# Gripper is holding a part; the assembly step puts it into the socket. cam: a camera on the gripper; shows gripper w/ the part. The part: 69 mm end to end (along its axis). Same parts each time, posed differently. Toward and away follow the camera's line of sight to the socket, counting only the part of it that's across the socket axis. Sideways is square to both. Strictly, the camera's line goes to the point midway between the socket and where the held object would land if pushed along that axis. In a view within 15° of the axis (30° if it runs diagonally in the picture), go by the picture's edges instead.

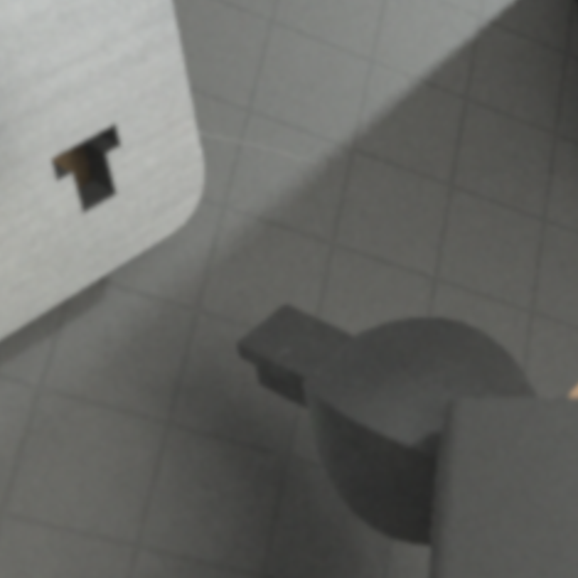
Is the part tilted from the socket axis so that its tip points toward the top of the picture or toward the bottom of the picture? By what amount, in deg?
4° down
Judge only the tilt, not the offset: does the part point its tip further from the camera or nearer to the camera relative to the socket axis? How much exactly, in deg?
2° nearer

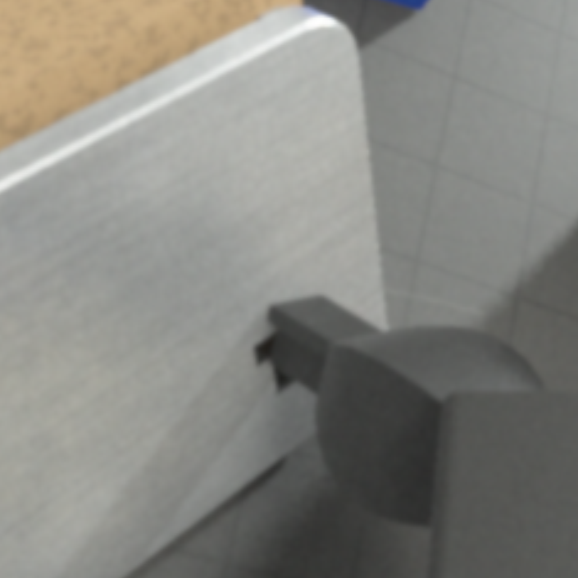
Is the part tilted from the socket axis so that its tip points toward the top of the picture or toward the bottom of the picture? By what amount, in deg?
0°
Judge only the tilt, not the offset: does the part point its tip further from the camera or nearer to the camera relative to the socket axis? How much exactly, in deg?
0°

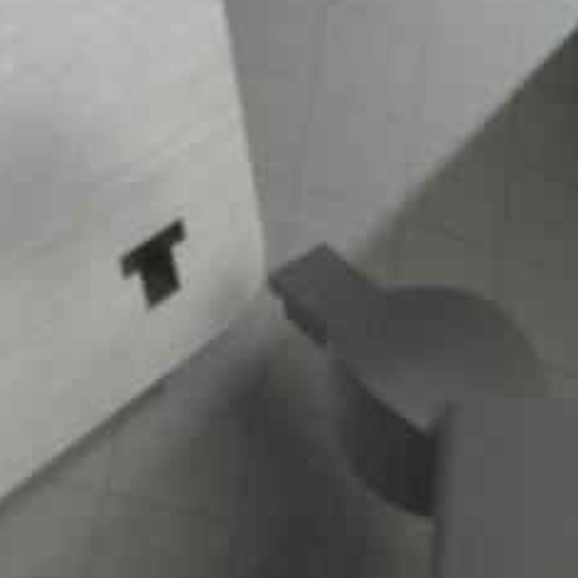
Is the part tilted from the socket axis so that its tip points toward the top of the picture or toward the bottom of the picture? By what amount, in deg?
11° up

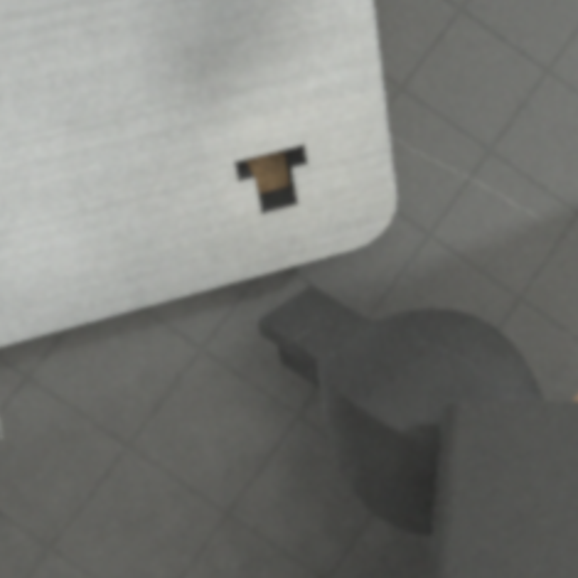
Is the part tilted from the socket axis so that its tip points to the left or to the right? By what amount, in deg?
27° left

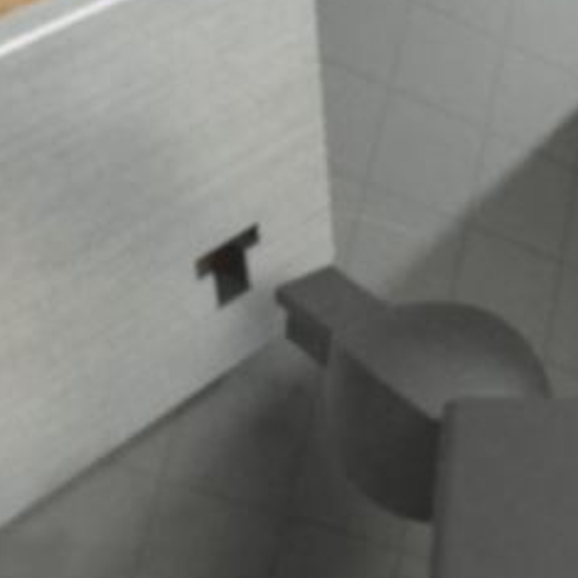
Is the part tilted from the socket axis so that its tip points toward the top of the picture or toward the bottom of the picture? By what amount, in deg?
3° up
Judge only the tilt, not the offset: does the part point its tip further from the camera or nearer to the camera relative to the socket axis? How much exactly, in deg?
2° further

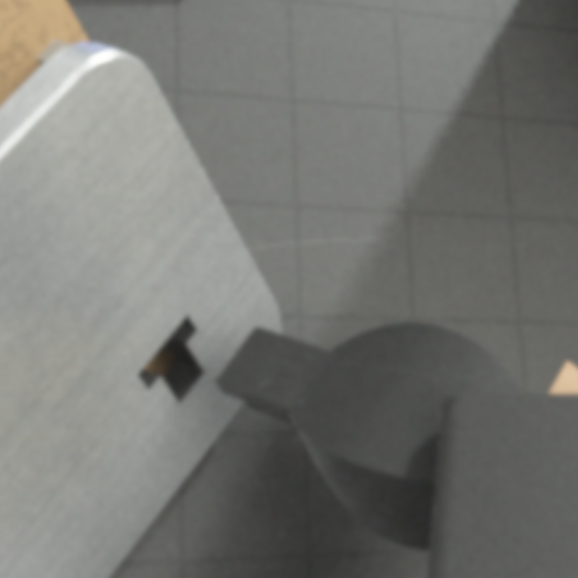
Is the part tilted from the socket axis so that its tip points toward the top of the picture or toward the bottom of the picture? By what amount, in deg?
3° down
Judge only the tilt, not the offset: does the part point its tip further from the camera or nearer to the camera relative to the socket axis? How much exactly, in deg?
1° nearer

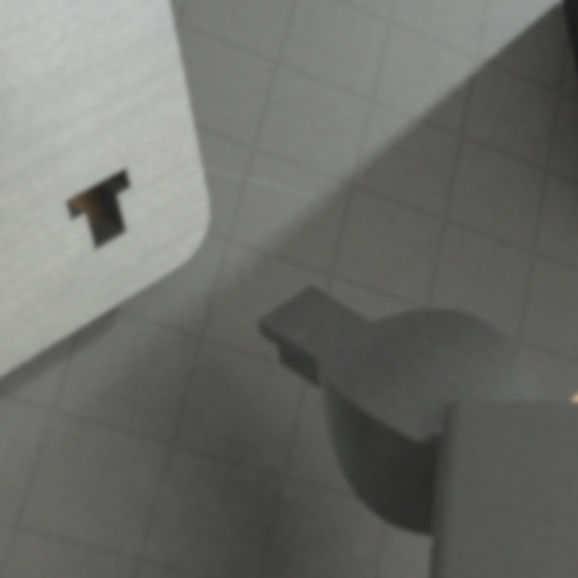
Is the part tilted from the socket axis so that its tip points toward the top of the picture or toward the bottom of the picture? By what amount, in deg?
0°
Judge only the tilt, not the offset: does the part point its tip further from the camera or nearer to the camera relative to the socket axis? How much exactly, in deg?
0°

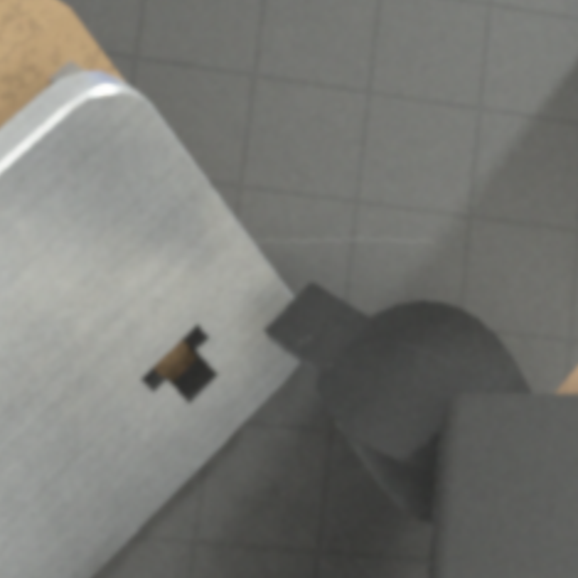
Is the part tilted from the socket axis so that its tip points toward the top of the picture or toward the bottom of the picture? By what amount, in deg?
3° down
